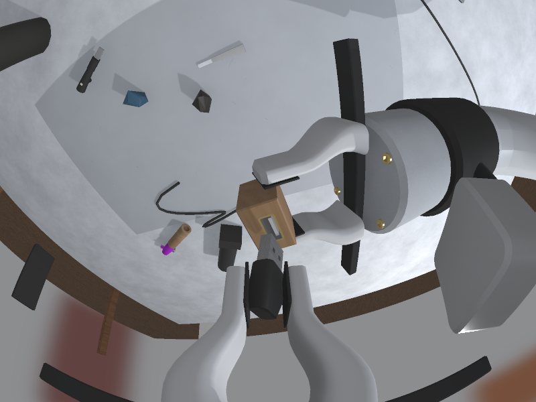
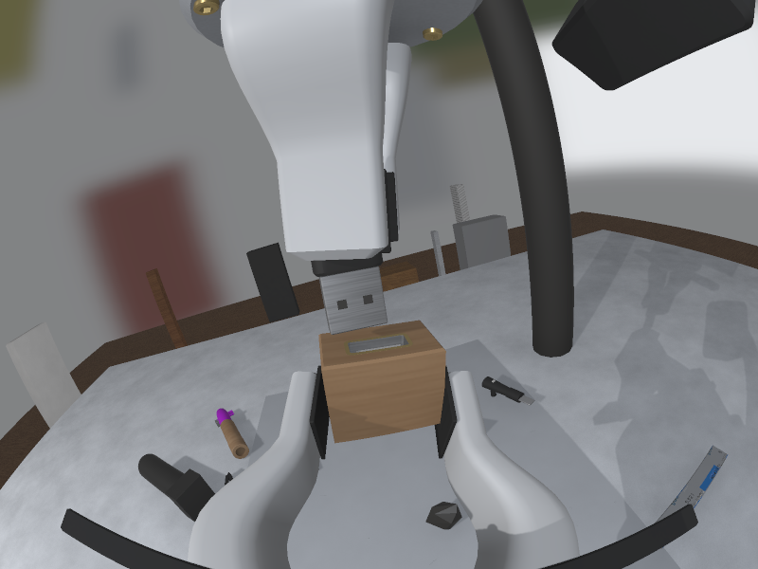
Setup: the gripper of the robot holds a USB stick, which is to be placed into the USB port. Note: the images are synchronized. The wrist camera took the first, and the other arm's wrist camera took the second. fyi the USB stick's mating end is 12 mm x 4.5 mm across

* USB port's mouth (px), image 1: (271, 229)
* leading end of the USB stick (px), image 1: (272, 243)
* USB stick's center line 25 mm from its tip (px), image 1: (264, 302)
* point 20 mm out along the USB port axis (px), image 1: (273, 269)
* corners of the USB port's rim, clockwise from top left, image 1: (259, 219), (272, 215), (282, 238), (271, 241)
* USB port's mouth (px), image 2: (377, 343)
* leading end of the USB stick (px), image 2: (358, 326)
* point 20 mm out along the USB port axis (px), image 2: (371, 250)
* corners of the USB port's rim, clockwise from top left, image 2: (347, 342), (403, 334), (409, 344), (350, 353)
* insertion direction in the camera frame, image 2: [0.06, 0.95, 0.30]
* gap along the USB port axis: 4.0 mm
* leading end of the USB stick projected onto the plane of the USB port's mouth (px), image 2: (359, 344)
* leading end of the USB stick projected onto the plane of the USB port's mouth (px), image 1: (272, 236)
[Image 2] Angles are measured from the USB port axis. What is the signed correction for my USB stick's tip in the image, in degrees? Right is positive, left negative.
-5.0°
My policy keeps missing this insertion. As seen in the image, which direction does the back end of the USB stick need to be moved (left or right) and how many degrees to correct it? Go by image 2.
Right, 5.0 degrees
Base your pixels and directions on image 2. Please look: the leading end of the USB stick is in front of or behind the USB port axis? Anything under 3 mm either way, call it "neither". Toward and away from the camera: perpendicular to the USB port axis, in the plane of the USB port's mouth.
neither
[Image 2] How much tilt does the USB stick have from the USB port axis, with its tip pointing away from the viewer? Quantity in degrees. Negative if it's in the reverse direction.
-9.0
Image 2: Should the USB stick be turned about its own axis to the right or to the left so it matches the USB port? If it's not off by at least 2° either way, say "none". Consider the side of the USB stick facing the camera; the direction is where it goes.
left
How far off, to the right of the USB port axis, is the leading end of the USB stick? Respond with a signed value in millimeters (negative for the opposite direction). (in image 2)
-3.9
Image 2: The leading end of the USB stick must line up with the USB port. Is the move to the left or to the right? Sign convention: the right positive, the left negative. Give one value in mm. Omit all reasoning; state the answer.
3.9
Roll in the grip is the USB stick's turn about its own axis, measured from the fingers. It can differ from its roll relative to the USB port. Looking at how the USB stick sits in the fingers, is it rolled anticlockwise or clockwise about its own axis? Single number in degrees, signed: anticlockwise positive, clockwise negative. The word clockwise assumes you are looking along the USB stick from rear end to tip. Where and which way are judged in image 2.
25.3
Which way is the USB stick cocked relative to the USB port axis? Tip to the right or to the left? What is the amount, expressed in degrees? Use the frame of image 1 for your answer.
right, 8.0°
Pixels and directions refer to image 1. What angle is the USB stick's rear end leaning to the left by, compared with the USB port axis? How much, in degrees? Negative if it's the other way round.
8.0
